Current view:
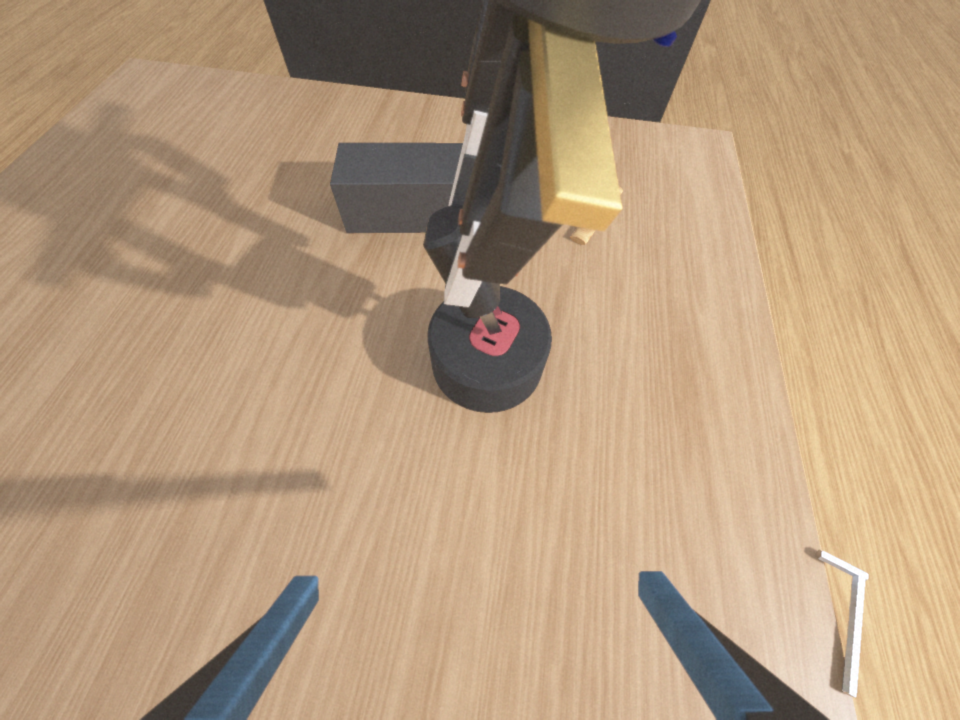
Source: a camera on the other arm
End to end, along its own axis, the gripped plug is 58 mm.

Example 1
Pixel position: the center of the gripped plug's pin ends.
(496, 323)
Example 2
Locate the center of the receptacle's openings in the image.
(494, 331)
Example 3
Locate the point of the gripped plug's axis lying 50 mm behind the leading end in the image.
(452, 239)
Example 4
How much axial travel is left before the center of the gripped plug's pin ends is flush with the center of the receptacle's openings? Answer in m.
0.0037 m
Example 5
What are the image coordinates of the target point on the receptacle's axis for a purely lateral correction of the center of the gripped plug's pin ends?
(495, 327)
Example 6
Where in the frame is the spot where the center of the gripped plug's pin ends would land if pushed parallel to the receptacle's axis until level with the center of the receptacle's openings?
(495, 327)
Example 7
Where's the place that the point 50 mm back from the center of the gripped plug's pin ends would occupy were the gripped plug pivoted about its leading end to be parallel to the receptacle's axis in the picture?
(504, 251)
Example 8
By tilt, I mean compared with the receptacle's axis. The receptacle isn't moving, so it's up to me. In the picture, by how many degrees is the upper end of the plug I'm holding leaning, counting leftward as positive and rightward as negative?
25°
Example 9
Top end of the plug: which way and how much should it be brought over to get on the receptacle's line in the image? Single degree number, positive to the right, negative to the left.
25°
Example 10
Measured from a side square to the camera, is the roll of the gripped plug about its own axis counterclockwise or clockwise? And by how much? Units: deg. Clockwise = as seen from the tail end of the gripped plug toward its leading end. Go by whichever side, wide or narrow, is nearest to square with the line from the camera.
clockwise, 18°
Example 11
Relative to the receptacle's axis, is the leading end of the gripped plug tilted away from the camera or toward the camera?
toward
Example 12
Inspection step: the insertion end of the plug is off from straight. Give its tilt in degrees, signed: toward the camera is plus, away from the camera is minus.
11°
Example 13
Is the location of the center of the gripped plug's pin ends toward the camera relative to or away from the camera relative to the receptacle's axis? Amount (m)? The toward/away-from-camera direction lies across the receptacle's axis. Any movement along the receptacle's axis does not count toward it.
away, 0.0020 m
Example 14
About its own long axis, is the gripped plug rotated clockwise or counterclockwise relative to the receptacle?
counterclockwise
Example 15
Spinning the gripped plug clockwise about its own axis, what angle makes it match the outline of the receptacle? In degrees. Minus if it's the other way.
+29
